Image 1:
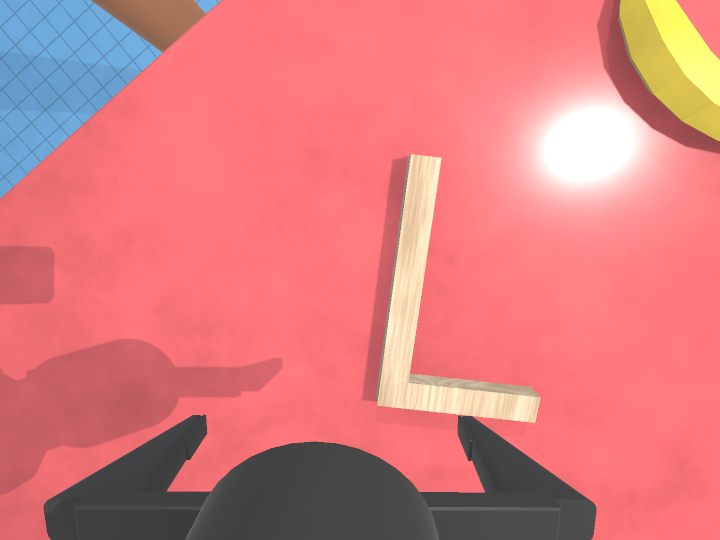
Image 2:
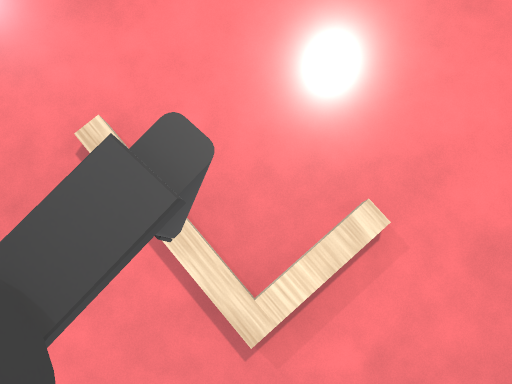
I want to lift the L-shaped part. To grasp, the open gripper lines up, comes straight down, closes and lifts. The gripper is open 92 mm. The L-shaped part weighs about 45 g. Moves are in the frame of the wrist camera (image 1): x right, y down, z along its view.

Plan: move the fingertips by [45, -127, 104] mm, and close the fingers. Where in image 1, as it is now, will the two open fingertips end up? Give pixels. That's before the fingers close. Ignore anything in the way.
[342, 156] and [490, 157]

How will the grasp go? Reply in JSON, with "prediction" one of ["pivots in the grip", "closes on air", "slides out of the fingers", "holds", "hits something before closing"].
{"prediction": "holds"}
